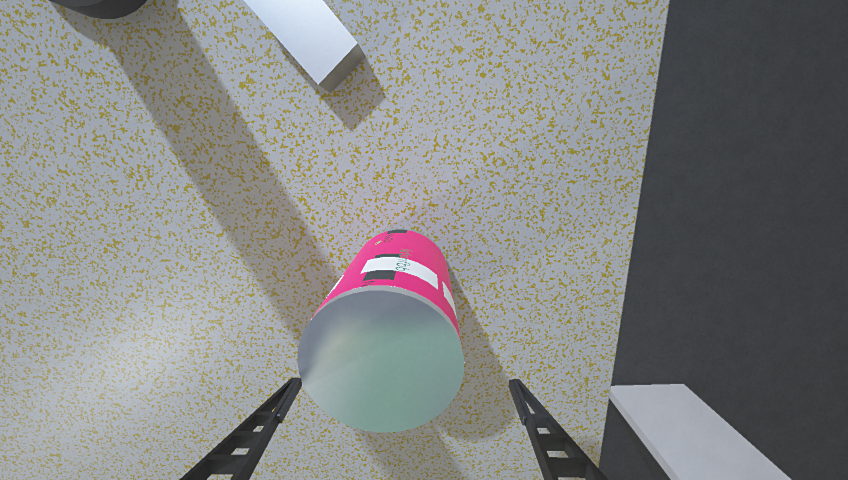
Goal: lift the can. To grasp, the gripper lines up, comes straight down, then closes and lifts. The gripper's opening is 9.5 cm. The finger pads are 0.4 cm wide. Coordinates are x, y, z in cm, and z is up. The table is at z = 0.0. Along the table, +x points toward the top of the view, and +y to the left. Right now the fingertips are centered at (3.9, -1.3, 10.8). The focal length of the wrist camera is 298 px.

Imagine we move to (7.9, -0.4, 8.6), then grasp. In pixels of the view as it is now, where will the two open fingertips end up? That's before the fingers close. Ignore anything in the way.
(293, 281) and (485, 282)

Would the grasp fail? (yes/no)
yes

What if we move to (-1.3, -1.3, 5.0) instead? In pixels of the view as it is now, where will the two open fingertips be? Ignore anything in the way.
(344, 383) and (480, 384)

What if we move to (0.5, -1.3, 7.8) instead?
(328, 392) and (491, 393)

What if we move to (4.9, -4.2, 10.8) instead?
(364, 363) and (576, 364)

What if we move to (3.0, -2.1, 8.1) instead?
(337, 360) and (509, 361)

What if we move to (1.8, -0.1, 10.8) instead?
(282, 418) and (480, 419)

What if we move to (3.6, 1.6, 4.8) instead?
(295, 318) and (440, 319)

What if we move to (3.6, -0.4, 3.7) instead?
(331, 311) and (468, 311)
